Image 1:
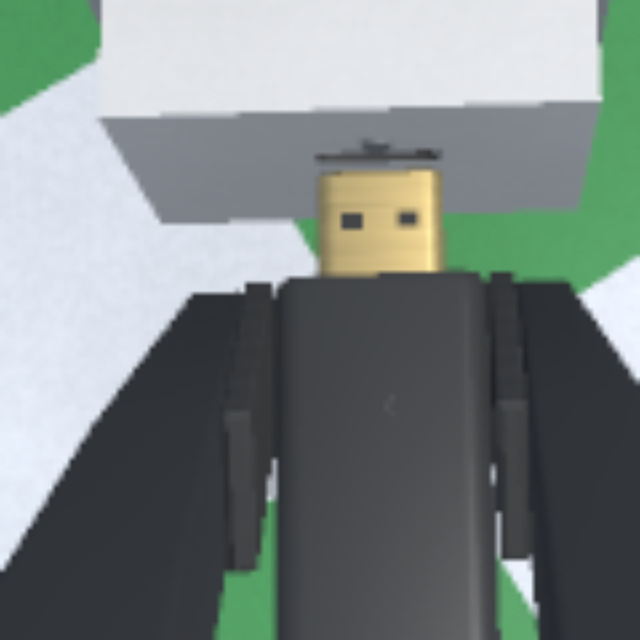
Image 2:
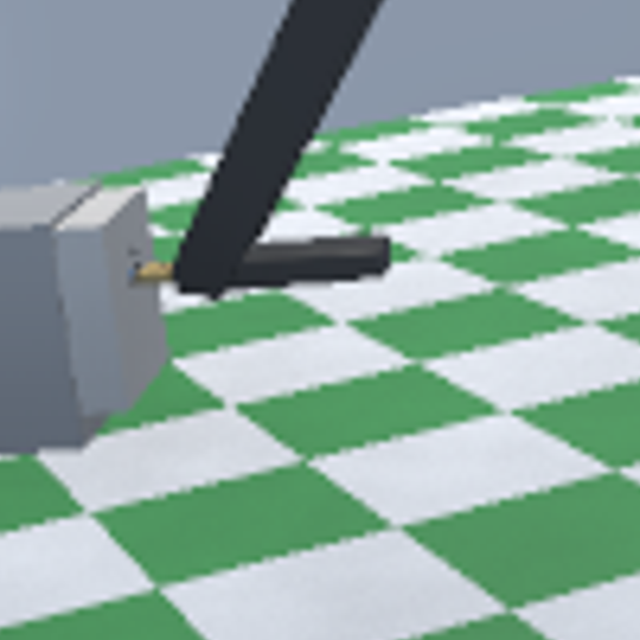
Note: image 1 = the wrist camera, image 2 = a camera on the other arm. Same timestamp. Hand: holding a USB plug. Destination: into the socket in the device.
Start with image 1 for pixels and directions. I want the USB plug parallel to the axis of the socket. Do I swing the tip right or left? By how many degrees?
0°
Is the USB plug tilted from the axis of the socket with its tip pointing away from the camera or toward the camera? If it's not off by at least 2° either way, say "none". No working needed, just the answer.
none
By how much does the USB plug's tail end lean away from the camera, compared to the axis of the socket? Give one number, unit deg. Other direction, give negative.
0
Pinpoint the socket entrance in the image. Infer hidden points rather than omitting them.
(379, 156)
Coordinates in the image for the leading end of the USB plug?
(379, 173)
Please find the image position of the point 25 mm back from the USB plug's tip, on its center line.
(386, 573)
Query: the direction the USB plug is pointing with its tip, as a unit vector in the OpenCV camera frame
[-0.05, -0.92, 0.38]
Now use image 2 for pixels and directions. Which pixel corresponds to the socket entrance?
(136, 275)
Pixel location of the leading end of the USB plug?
(142, 274)
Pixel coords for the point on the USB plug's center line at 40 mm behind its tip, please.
(373, 256)
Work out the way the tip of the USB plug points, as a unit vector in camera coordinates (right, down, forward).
[-0.97, 0.06, 0.23]
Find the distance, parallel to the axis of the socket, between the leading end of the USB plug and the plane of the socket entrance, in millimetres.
1.1 mm
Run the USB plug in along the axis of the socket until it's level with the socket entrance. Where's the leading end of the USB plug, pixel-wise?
(136, 275)
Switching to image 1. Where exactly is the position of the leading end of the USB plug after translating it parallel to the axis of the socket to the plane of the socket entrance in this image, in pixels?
(379, 156)
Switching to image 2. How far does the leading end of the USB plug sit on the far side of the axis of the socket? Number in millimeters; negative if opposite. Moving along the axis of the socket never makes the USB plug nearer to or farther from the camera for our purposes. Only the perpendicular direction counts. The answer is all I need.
0.0
